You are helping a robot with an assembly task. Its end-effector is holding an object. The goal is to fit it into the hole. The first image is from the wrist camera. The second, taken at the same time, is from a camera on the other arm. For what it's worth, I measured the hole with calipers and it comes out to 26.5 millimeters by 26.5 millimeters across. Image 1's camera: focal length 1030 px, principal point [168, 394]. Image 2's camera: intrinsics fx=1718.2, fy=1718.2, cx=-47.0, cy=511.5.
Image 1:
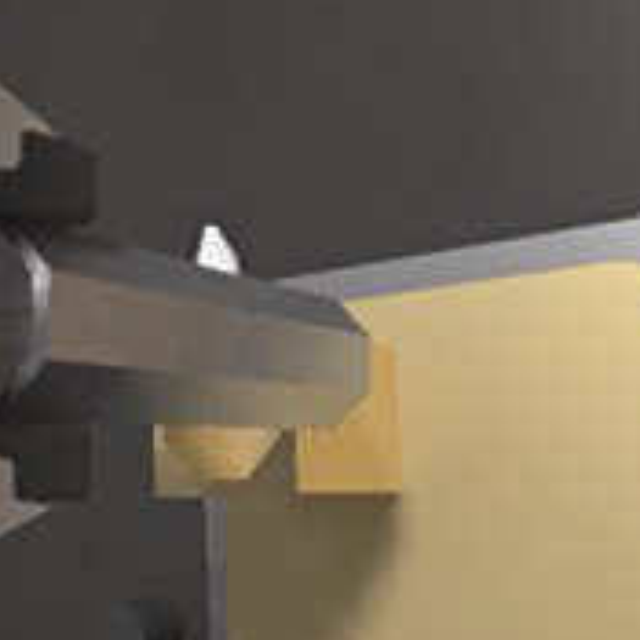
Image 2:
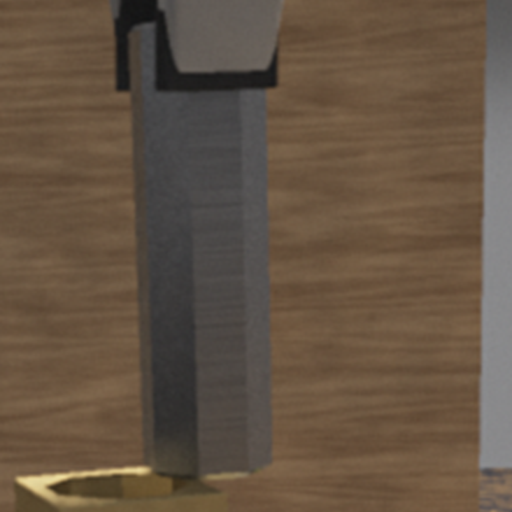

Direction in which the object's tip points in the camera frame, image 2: [0.06, 0.97, 0.22]
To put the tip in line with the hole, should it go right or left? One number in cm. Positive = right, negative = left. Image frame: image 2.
-1.78
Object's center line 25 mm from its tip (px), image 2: [204, 343]
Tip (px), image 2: [207, 468]
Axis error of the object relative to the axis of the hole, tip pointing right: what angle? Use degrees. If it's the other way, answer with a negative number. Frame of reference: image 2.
1
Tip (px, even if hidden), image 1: [314, 365]
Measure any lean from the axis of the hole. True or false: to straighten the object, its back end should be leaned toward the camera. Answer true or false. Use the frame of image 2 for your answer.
false
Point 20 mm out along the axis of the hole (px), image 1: [160, 405]
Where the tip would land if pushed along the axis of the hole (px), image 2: [207, 470]
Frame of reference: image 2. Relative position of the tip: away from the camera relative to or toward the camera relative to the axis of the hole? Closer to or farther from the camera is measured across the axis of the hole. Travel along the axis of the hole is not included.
Away
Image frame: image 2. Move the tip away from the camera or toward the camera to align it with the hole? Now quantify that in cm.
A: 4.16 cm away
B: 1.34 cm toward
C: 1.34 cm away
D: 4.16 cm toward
B
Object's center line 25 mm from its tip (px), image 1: [242, 355]
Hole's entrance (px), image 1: [219, 411]
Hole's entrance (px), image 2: [116, 485]
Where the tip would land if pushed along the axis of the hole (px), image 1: [315, 365]
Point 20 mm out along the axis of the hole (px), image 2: [113, 382]
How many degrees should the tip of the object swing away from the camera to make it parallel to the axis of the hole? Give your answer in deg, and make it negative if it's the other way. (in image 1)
1
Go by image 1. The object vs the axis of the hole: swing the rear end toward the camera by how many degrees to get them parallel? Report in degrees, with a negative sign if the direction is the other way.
1
